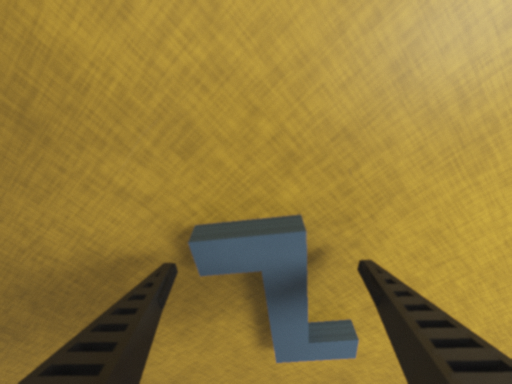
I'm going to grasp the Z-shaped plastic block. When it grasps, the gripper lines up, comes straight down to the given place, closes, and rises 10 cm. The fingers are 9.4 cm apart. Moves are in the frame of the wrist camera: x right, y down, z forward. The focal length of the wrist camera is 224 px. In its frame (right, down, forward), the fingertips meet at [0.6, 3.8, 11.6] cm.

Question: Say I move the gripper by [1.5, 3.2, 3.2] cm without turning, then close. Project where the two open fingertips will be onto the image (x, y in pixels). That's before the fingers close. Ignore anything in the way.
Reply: [216, 299] and [358, 297]

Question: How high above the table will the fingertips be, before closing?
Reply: 0.5 cm

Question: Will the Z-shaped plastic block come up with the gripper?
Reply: Yes

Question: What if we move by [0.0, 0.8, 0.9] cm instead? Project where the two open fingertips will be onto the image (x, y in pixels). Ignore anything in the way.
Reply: [182, 275] and [350, 273]

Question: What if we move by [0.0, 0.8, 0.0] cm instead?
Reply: [177, 283] and [357, 280]
